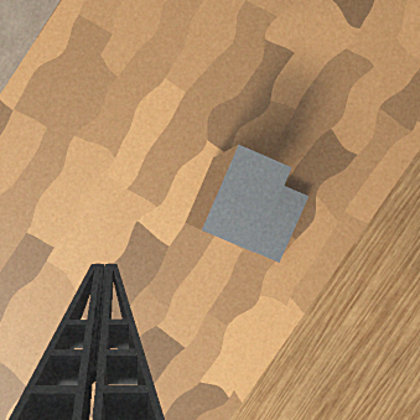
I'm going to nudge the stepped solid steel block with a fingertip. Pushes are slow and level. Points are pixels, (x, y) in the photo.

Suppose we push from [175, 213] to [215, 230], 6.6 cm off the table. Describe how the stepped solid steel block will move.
It slides, and turns counterclockwise by about 20° (seen from above).

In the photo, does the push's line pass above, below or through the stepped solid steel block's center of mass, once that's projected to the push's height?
Below it

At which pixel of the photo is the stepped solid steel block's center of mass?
[236, 202]

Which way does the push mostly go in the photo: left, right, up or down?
right
